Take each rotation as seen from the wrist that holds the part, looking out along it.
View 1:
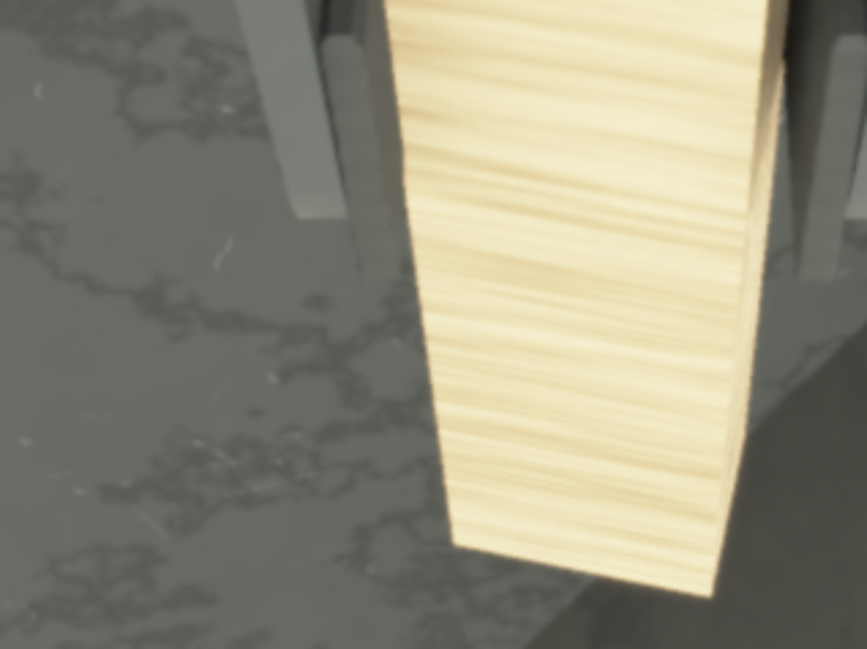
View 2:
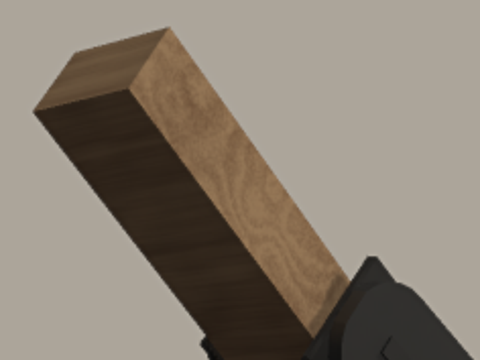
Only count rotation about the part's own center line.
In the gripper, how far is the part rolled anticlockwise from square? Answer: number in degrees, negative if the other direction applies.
-13
